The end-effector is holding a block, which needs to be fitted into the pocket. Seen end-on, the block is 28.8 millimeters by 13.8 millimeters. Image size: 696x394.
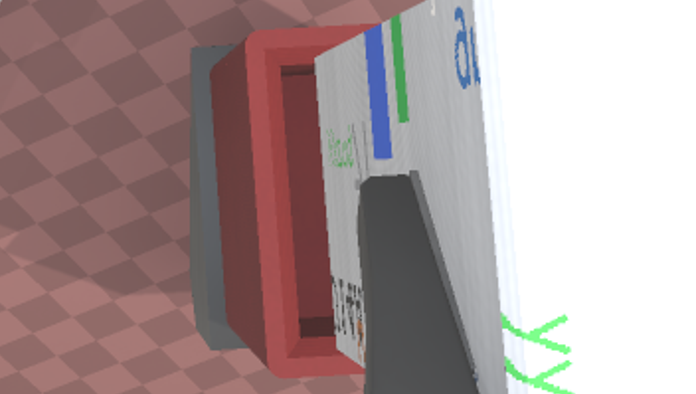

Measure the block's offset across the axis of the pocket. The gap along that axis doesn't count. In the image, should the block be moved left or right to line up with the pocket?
Right

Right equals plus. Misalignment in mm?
-0.6 mm

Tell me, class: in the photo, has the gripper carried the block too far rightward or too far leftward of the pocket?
It has carried it too far leftward.
